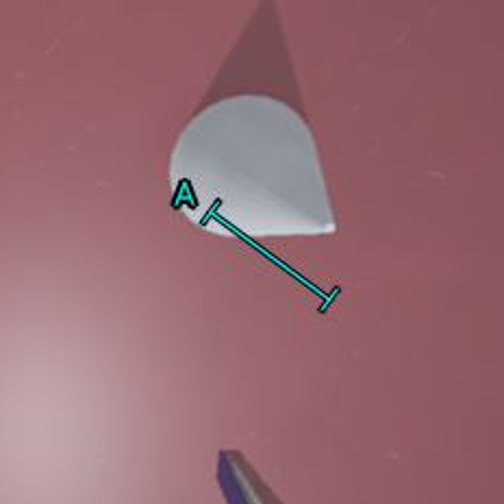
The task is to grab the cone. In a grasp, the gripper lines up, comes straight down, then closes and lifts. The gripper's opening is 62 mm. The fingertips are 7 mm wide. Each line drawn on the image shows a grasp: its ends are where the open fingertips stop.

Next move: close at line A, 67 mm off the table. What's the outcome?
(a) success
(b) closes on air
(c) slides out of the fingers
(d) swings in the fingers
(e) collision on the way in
b
